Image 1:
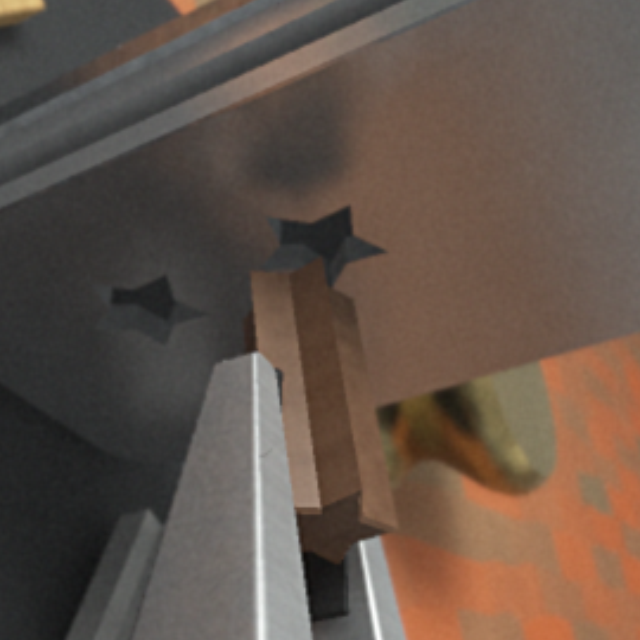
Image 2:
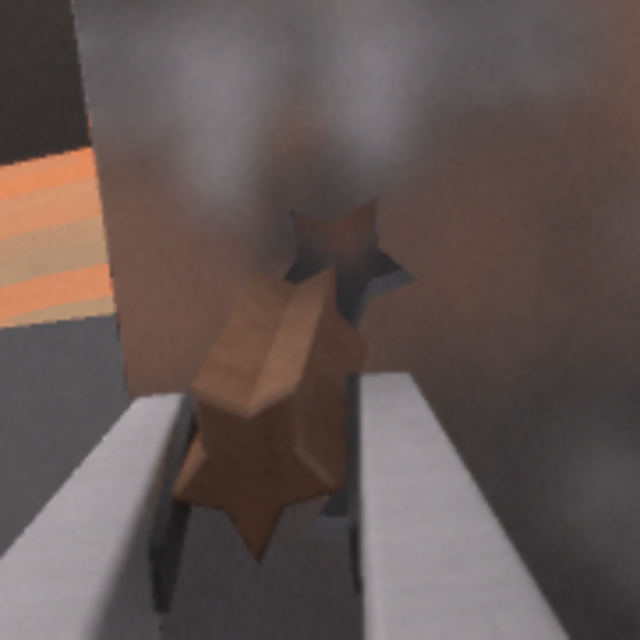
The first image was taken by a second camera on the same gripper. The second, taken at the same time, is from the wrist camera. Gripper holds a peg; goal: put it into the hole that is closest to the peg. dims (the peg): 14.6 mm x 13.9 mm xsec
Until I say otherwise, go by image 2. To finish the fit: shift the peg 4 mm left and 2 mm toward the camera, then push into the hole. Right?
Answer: Not yet. That move goes the wrong way. Swing the peg's tail end 5° right and 8° away from the camera, pivoting on its tip. Turn it 2° counterclockwise, as seen from its tail end. Shift the peg 4 mm right and 2 mm toward the camera. Then push it straight in.
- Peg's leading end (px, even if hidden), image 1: [294, 294]
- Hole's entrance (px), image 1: [318, 247]
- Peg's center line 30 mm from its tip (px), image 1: [322, 493]
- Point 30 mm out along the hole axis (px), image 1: [323, 443]
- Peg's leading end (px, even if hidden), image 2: [300, 323]
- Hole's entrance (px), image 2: [339, 266]
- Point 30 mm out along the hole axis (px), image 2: [340, 402]
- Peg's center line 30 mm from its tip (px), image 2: [259, 440]
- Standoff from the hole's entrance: 10 mm
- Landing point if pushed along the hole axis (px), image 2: [303, 282]
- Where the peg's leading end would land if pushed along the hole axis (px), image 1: [293, 231]
